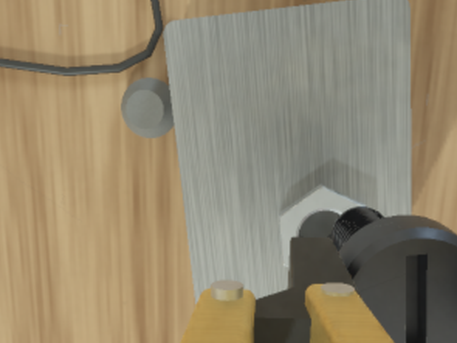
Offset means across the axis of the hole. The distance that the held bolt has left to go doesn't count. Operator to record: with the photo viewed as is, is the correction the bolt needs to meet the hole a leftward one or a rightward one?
Leftward
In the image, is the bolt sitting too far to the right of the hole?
Yes
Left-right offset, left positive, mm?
-5.7 mm
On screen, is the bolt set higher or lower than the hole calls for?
higher
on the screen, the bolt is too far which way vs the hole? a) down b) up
b
